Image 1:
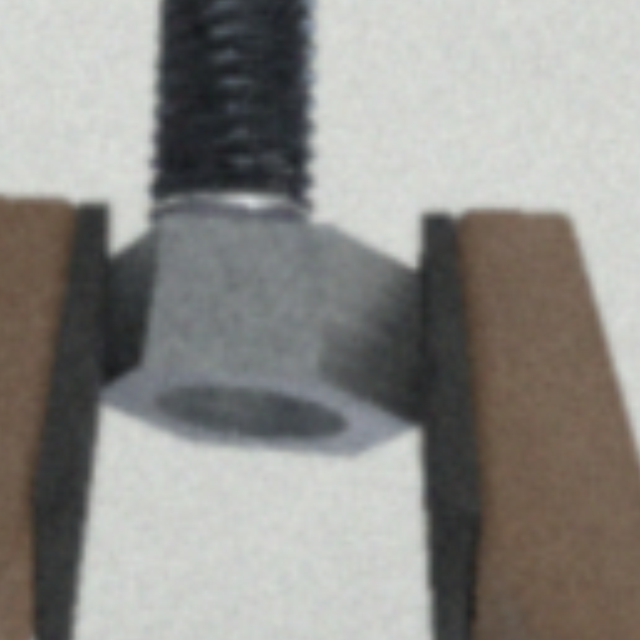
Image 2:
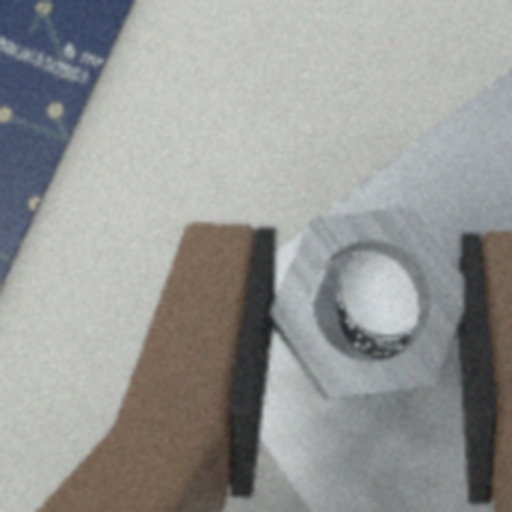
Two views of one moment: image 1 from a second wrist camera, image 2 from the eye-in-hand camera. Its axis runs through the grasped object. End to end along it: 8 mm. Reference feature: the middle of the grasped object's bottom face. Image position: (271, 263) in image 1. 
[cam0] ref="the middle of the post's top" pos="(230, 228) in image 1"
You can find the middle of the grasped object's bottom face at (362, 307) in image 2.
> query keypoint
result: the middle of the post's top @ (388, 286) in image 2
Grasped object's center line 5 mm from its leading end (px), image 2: (367, 303)
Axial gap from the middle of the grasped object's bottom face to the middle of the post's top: 0.0027 m
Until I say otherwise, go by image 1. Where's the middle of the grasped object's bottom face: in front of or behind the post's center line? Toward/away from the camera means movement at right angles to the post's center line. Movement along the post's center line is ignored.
In front
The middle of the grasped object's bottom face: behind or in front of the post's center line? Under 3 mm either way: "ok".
ok
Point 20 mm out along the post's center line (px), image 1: (216, 588)
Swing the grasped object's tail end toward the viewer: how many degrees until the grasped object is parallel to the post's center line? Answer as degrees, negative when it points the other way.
0
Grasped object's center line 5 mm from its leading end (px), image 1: (259, 350)
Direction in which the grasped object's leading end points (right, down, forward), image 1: [0.12, -0.86, 0.49]
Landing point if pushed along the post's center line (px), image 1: (272, 217)
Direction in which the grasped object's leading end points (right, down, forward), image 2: [-0.12, 0.31, 0.94]
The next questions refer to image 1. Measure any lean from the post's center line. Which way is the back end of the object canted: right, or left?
It's canted left.
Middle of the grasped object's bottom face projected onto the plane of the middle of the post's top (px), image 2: (362, 309)
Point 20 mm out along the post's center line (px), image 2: (391, 264)
